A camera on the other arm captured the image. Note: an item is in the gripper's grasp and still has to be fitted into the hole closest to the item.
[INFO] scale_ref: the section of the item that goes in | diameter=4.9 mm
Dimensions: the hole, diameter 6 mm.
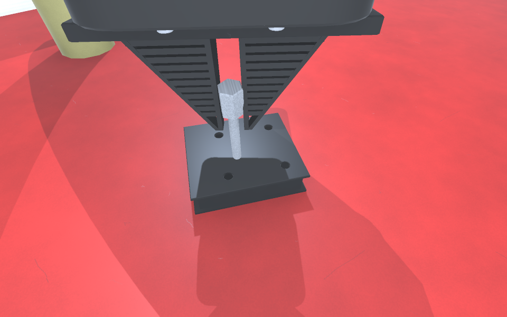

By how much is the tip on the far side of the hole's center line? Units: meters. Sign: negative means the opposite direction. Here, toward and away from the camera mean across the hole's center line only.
-0.0009
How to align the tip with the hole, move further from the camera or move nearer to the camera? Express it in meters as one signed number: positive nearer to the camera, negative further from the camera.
-0.0009
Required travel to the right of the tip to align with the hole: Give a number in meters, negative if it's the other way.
-0.0062
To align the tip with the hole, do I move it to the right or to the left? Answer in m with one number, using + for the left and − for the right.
0.0062
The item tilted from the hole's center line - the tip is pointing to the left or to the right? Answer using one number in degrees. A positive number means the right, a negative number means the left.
1
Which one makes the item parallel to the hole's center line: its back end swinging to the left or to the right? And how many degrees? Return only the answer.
right, 1 degree
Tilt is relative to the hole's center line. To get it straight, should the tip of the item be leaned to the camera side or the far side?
Lean it 11° to the camera side.
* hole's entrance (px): (228, 175)
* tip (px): (237, 155)
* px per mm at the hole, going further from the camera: 1.2
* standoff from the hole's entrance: 0.0184 m
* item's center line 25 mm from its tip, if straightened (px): (234, 121)
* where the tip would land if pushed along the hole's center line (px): (238, 176)
